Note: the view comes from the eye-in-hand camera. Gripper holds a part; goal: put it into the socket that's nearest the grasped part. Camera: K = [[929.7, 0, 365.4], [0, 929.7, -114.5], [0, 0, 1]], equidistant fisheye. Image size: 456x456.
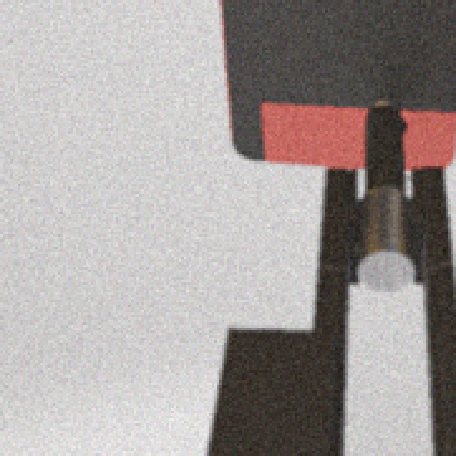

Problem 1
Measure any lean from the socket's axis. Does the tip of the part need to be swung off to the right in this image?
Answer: Yes.
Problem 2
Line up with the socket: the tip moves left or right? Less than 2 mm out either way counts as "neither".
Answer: right
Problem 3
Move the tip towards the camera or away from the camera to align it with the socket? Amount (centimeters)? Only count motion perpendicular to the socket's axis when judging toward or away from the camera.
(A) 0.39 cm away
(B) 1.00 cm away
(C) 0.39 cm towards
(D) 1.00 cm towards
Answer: A
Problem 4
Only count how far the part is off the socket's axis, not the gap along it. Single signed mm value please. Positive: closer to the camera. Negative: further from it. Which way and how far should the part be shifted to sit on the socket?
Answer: -3.9
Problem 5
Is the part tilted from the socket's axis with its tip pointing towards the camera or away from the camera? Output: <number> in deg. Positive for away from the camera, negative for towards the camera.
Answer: -1.7
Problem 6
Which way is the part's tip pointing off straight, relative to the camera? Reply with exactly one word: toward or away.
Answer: toward
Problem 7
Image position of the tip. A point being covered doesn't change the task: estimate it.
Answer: (383, 107)
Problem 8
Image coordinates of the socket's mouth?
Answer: (397, 126)
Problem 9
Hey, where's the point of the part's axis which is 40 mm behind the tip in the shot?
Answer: (385, 234)
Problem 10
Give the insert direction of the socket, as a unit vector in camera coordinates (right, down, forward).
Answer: [0.12, -0.28, 0.95]
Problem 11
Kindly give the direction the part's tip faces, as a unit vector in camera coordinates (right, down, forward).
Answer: [0.01, -0.32, 0.95]
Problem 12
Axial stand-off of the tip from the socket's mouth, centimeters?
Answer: 0.03 cm
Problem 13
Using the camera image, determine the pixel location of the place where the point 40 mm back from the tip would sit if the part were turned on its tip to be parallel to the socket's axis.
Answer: (358, 224)
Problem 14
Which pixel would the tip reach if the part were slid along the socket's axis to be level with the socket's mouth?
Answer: (384, 107)
